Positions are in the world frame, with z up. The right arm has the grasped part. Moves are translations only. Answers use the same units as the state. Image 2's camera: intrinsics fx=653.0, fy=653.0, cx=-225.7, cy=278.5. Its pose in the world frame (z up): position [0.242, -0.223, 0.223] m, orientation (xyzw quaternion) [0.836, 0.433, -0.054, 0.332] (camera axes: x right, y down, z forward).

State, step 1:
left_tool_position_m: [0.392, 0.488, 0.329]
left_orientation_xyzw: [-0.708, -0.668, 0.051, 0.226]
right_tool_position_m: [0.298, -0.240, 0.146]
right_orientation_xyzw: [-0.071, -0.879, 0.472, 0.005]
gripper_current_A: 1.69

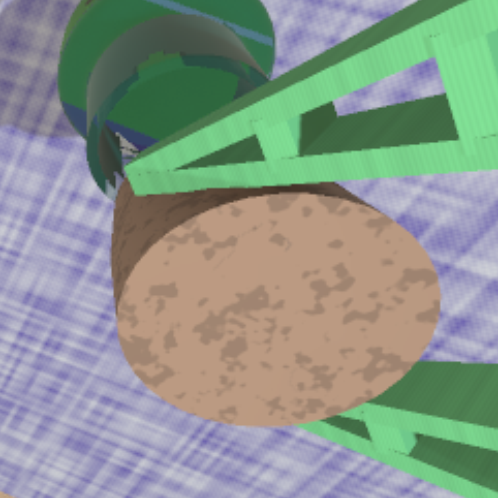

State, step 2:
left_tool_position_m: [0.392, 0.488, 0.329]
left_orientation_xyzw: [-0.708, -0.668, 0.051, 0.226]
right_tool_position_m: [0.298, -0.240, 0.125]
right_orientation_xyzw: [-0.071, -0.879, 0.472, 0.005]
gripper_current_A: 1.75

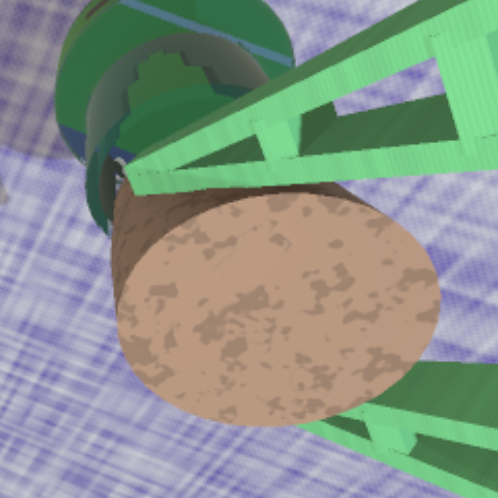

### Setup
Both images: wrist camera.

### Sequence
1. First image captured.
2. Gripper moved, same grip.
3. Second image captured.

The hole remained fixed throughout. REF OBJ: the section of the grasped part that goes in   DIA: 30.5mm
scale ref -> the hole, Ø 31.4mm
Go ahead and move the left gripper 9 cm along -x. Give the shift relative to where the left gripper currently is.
[-0.090, 0.000, 0.000]
